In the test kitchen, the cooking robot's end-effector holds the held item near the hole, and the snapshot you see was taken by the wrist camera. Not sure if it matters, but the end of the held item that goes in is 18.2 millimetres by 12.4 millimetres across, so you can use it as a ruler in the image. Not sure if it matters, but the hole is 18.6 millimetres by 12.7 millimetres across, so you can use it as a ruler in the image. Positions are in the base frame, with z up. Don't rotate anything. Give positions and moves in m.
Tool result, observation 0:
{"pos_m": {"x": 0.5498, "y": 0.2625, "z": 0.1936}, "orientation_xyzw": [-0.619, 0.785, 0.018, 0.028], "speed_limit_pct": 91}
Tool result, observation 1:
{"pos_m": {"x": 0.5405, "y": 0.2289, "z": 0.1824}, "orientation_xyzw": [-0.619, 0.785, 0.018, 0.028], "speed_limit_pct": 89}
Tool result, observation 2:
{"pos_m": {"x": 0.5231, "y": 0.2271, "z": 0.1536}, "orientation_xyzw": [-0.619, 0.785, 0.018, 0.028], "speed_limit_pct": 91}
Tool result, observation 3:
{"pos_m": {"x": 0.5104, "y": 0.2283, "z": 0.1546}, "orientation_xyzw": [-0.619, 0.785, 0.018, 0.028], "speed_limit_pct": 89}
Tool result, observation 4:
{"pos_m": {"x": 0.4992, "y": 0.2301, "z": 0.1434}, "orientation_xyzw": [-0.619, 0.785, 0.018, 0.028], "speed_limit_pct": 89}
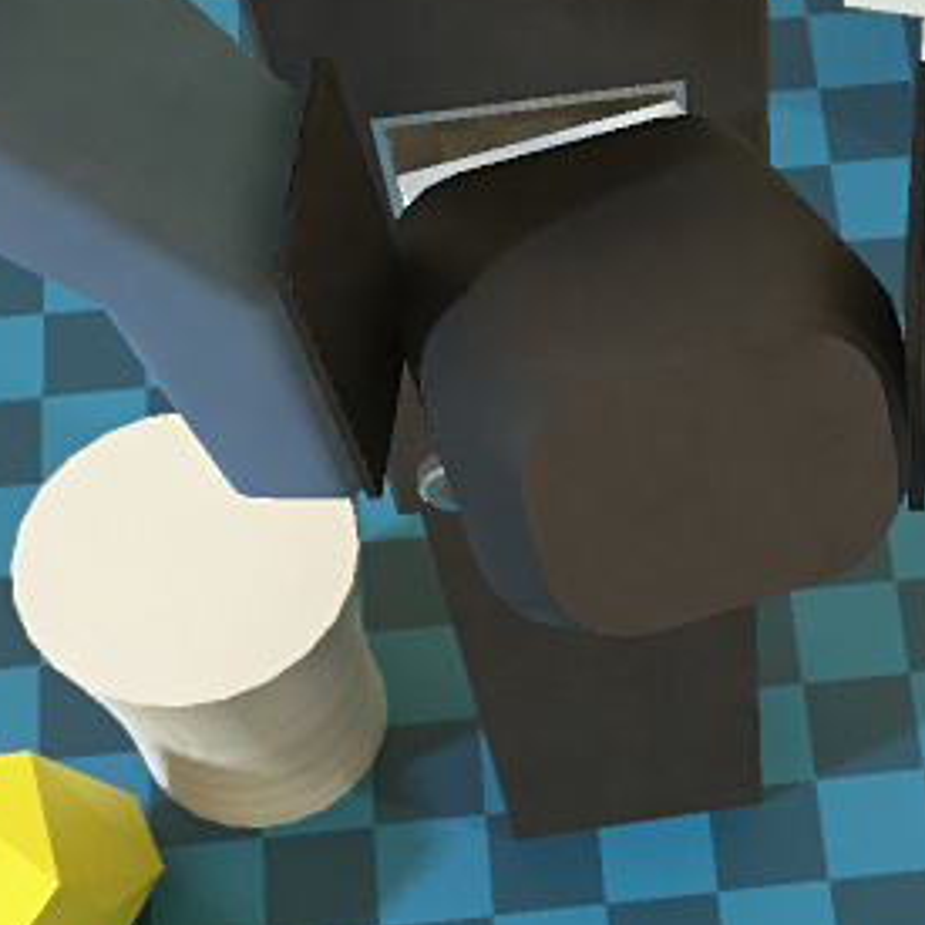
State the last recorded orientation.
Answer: [-0.619, 0.785, 0.018, 0.028]

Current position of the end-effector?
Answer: {"x": 0.4992, "y": 0.2301, "z": 0.1434}

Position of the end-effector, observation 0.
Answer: {"x": 0.5498, "y": 0.2625, "z": 0.1936}
